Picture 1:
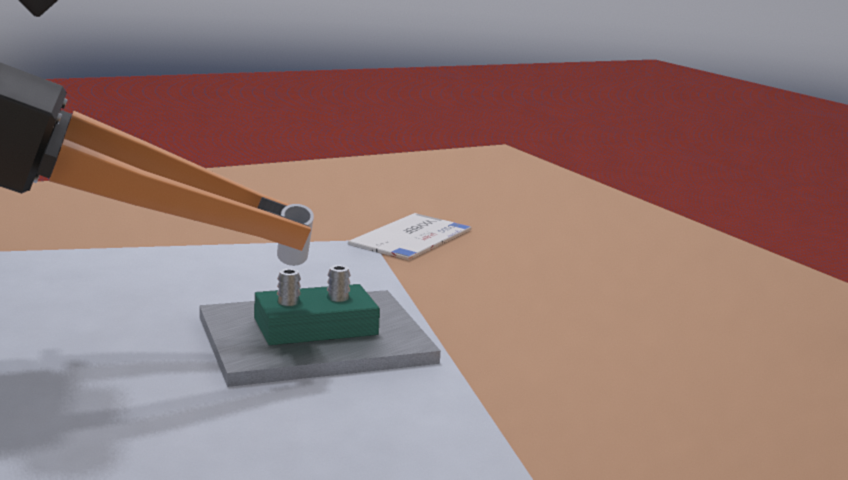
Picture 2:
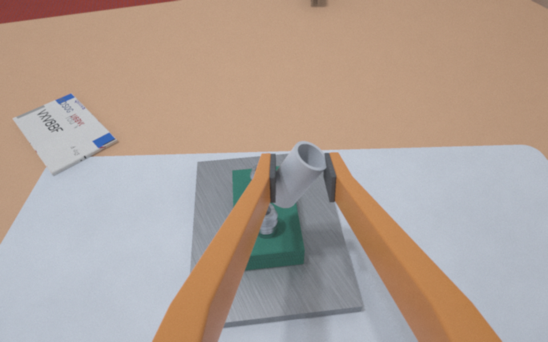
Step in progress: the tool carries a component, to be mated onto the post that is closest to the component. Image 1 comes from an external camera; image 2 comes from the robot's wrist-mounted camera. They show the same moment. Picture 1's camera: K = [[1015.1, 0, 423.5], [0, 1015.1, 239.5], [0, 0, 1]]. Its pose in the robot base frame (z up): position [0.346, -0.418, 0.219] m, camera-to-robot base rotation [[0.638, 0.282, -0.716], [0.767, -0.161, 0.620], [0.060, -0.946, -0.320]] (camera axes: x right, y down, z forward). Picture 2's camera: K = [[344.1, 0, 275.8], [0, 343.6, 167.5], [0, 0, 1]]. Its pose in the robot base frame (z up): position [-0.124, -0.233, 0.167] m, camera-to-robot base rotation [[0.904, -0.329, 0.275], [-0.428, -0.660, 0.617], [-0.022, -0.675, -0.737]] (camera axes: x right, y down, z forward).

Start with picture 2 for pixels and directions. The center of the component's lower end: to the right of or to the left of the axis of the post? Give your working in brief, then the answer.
Lower end at (280, 194), post at (264, 210)
Gap along the axis ≈ 12.7 mm
Pushed straight on, it lands at (280, 209)
Its miss has a component of 15.9 px right
Scale that way ≈ 1.95 px/mm
Offset = 15.9 / 1.95 = 8.2 mm
Final answer: Right
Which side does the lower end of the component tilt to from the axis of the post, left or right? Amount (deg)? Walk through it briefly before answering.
Lower end at (280, 194)
20 mm back along its center line: (300, 168)
If it were straight, that would be at (280, 166)
The difference has a component of 20.6 px right
At about 2.24 px/mm, that's 20.6 / 2.24 = 9.2 mm
Its top leans asin(9.2 / 20) = 27° that way, so its lower end points left
Final answer: Left, 27 degrees
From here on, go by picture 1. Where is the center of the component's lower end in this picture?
(292, 254)
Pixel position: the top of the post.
(289, 271)
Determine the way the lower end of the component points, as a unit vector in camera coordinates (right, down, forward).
[-0.18, 0.69, 0.70]
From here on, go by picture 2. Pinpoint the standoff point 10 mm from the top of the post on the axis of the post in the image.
(264, 198)
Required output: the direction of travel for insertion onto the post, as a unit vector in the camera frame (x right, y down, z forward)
[0.02, 0.68, 0.74]
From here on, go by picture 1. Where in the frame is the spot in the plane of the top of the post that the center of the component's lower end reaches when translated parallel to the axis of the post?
(292, 277)
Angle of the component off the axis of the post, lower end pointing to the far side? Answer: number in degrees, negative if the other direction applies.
27
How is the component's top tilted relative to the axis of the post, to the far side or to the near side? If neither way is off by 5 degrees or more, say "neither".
Near side
